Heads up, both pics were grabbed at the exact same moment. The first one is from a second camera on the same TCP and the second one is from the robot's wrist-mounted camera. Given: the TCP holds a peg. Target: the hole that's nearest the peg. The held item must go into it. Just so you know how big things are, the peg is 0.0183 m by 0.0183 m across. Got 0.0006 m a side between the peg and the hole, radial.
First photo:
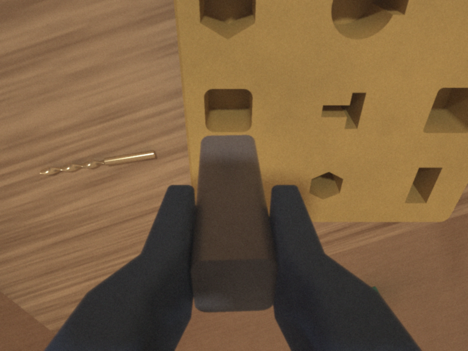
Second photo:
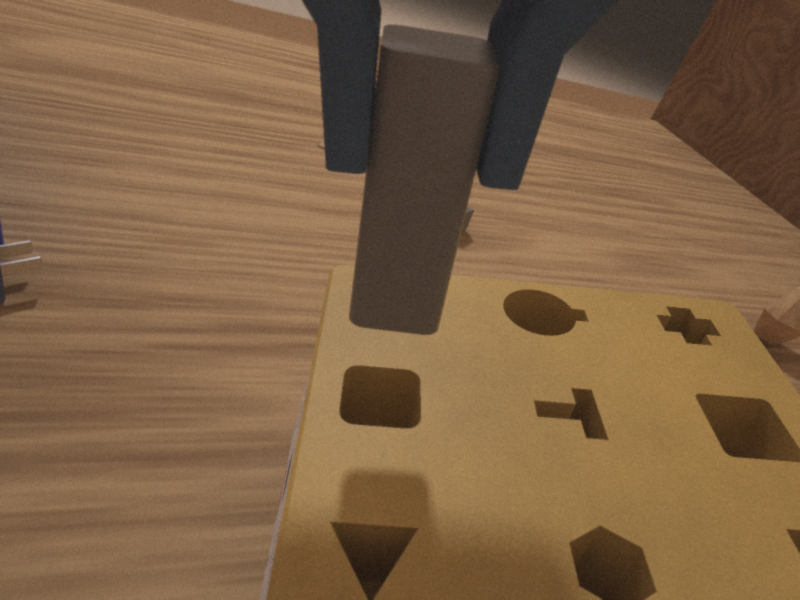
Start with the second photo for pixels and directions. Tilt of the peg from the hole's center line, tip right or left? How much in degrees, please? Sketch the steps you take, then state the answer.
Tip at [394, 303]
50 mm back along its center line: [437, 54]
If it were straight, that would be at [426, 55]
The difference has a component of 11.7 px right
At about 6.32 px/mm, that's 11.7 / 6.32 = 1.9 mm
Its back end leans asin(1.9 / 50) = 2° that way, so its tip points left
Answer: Left, 2°

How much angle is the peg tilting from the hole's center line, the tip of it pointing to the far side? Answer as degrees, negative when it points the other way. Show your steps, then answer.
If it were straight, the peg would be seen about 52° from end-on
It's seen about 54° from end-on
Its back end leans 54 - 52 = 2° to the far side, so its tip points to the near side
Answer: -2

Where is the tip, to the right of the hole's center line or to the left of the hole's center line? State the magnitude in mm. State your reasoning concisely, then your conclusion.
Tip at [394, 303], hole at [381, 395]
Gap along the axis ≈ 30.8 mm
Pushed straight in, it lands at [381, 403]
Its miss has a component of 1.5 px right
Scale that way ≈ 4.1 px/mm
Offset = 1.5 / 4.1 = 0.4 mm
Answer: Right, 0.4 mm

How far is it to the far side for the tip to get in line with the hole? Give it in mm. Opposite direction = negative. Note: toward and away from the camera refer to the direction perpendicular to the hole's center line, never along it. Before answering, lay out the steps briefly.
The second photo: tip at [394, 303], hole at [381, 395]
The first photo: tip at [228, 158], hole at [228, 111]
Let g be the gap along the axis, d the offset away from the second photo's camera, and s the offset to the right in the second photo
s ≈ 0.4 mm
In the second photo it looks 19.1 mm out along the axis: 0.68 g + 0.73 d = 19.1
In the first photo it looks 16.0 mm out along the axis: 0.45 g - 0.9 d + 0.02 s = 16.0
Solving: g = 30.7 mm, d = -2.4 mm
Answer: +2.4
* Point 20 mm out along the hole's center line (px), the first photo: [227, 136]
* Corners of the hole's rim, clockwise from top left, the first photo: [203, 88], [252, 88], [251, 132], [205, 132]
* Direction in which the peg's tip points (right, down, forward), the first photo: [-0.04, -0.58, 0.81]
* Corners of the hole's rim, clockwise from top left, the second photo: [345, 364], [420, 370], [421, 430], [337, 423]
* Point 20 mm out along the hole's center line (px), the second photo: [388, 334]
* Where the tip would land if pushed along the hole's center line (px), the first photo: [229, 116]
